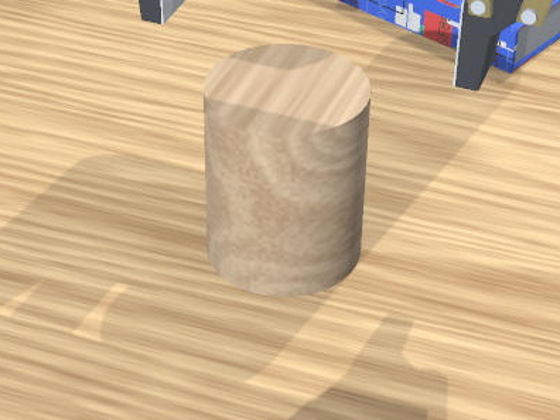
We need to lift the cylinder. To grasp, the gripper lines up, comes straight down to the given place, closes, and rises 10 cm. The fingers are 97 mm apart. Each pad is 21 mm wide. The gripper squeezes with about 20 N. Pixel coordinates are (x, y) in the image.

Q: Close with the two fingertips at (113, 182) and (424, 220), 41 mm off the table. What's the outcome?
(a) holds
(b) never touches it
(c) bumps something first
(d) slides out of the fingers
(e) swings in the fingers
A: d
